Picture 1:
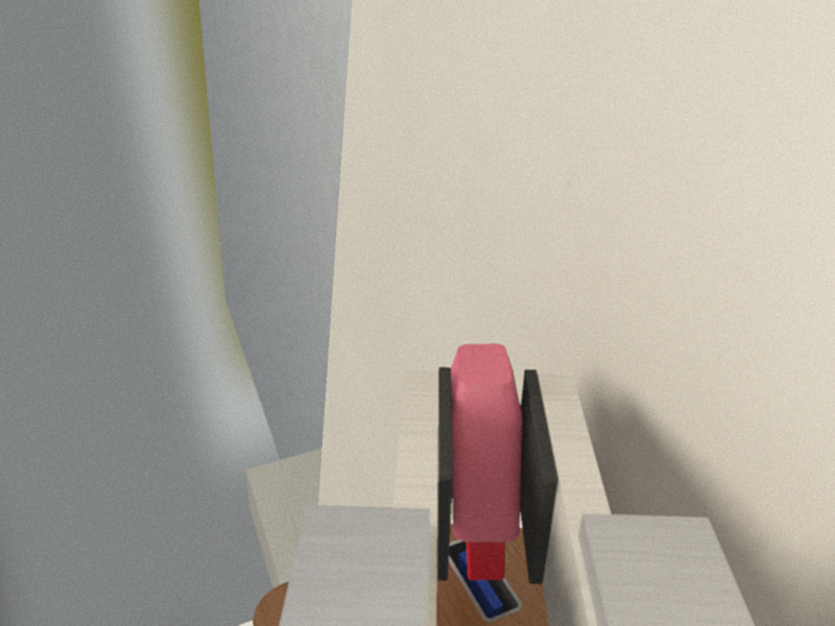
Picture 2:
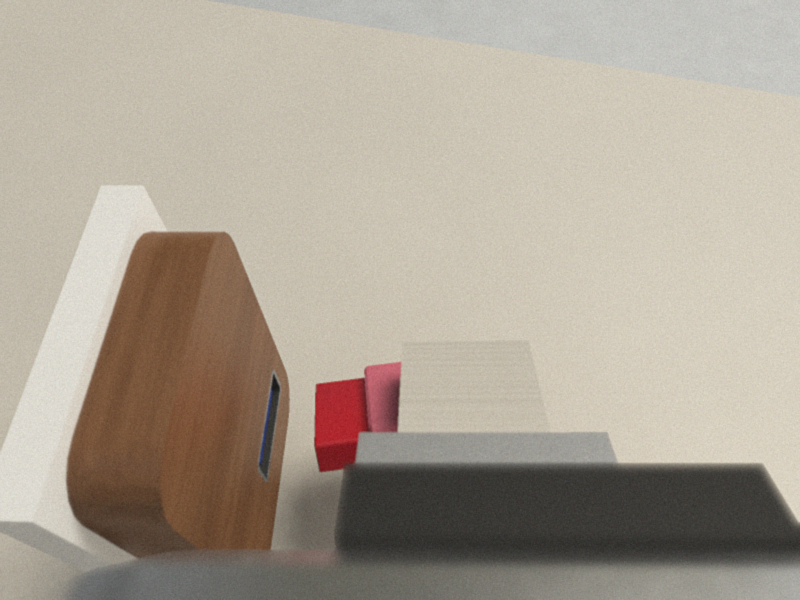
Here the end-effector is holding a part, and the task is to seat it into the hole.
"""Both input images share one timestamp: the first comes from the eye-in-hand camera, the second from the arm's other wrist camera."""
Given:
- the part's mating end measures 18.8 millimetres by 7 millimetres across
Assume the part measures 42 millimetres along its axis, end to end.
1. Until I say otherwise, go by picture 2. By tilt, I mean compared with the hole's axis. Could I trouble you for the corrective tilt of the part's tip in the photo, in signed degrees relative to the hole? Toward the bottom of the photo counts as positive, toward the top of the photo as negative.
-8.4°
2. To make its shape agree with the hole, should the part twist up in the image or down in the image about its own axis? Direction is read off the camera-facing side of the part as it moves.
Down
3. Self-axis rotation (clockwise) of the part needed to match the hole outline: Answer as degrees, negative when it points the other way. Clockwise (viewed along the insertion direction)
-26.6
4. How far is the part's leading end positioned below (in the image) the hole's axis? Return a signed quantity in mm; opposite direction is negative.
0.0
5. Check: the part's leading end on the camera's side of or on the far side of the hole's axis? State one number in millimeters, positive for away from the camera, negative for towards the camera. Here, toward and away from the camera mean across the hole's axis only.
0.0
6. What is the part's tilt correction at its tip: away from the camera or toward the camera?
The tip needs 3.9° away from the camera.
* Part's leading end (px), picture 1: (483, 546)
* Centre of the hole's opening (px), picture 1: (480, 576)
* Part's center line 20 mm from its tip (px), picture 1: (483, 464)
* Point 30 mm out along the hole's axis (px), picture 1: (491, 471)
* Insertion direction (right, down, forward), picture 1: [-0.02, 0.85, 0.52]
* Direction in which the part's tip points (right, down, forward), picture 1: [0.04, 0.92, 0.39]
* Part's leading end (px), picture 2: (317, 426)
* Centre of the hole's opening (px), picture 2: (270, 424)
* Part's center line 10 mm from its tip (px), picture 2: (368, 419)
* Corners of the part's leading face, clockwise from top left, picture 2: (315, 382), (320, 409), (319, 474), (313, 445)
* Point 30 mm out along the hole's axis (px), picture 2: (424, 428)
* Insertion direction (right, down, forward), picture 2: [-1.00, -0.01, 0.06]
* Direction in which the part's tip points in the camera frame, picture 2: [-0.99, 0.12, -0.04]
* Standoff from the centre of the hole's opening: 9.2 mm
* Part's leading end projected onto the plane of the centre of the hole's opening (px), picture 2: (270, 425)
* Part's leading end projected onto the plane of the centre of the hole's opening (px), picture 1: (480, 576)
